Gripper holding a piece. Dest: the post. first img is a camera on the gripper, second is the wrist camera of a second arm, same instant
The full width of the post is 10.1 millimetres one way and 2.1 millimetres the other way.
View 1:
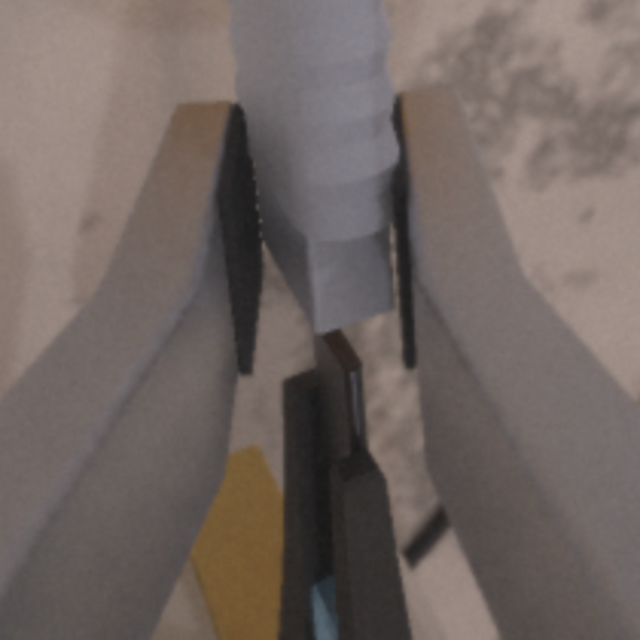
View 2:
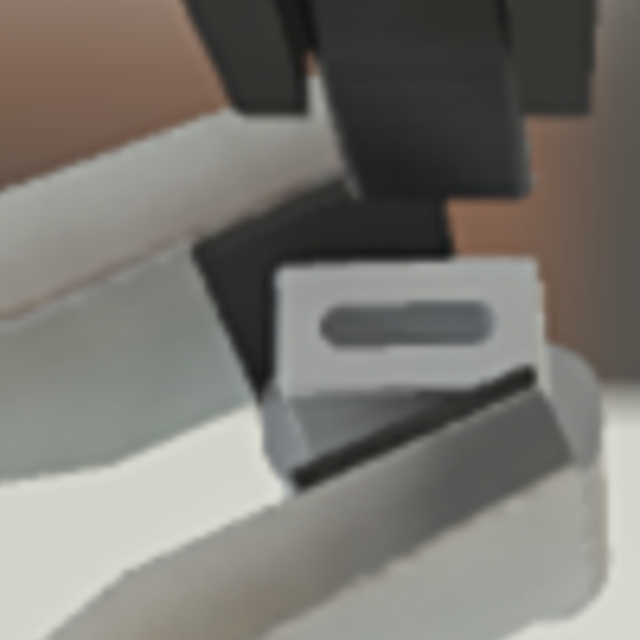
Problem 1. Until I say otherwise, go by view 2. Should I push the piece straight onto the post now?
No. Shift the piece 3.5 mm to the right and 0.9 mm further from the camera. Then push it straight on.

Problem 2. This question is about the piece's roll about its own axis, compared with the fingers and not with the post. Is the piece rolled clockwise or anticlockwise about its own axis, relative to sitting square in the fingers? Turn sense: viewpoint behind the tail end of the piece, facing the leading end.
anticlockwise

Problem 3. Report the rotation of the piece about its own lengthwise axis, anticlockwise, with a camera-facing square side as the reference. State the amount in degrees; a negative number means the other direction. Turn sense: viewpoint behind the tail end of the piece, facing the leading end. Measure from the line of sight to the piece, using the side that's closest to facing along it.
12
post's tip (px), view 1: [335, 338]
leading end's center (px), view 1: [325, 273]
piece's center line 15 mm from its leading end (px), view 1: [313, 137]
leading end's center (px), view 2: [408, 324]
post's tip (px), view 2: [440, 182]
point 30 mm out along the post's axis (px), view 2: [490, 448]
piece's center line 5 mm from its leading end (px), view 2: [418, 368]
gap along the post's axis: 10.9 mm
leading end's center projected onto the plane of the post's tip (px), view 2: [380, 213]
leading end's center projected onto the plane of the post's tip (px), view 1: [333, 364]

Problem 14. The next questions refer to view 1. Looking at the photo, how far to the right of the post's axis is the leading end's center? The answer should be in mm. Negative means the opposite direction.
-0.4

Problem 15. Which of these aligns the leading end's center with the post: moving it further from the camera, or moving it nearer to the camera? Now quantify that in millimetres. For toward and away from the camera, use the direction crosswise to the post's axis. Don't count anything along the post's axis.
3.6 mm further

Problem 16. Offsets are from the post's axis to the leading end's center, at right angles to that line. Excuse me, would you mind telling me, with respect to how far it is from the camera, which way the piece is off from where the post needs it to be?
Too near the camera
